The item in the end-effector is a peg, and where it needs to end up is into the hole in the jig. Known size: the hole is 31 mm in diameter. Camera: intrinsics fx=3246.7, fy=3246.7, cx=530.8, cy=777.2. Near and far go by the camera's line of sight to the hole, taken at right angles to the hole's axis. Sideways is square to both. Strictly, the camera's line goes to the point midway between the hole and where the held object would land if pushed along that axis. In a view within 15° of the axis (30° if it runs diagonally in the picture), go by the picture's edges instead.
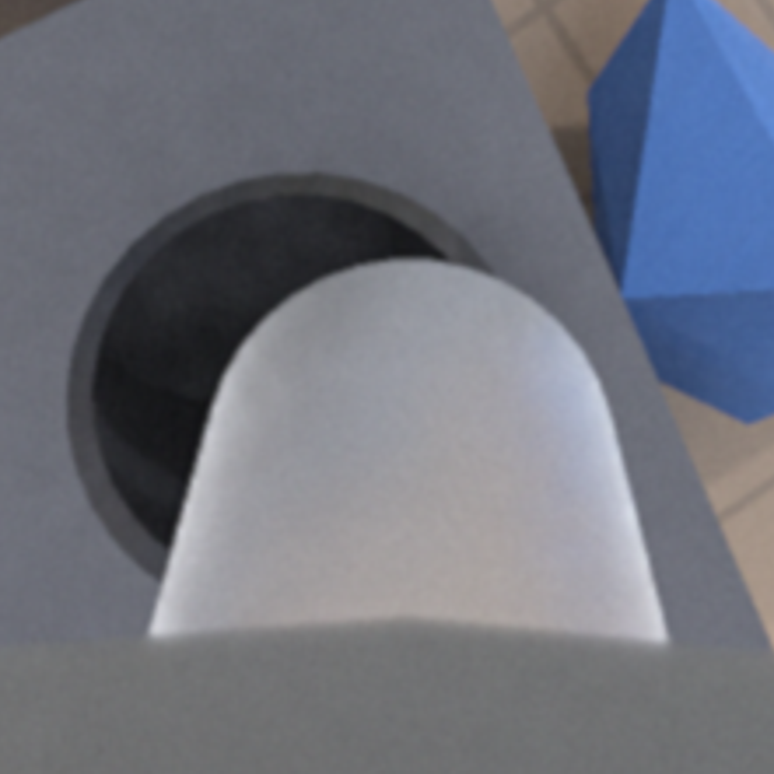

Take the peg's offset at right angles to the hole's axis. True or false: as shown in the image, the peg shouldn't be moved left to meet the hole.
False
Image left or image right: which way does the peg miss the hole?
Image right
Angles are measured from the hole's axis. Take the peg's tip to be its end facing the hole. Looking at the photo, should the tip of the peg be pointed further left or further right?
It should be pointed further left.
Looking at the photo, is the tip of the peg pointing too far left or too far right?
It's pointing too far right.
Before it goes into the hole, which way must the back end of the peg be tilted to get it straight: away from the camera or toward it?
The back end must be tilted 7° away from the camera.
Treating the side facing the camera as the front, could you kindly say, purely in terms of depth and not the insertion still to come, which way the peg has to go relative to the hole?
Toward the front
